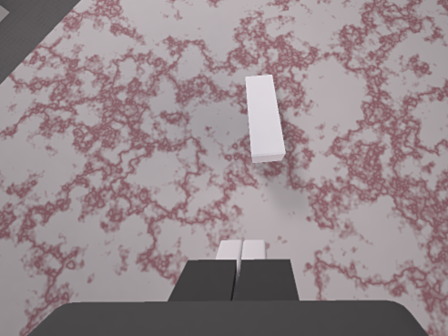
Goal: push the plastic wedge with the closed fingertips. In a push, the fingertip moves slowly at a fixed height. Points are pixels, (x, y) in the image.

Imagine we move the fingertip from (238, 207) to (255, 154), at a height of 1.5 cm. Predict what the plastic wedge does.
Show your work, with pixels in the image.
In the image, it goes mostly up.
The center of mass is at (264, 126).
The push's line passes through the center of mass.
Pushing up, through the center of mass, slides it with almost no turn.
Answer: It slides along with almost no turn.
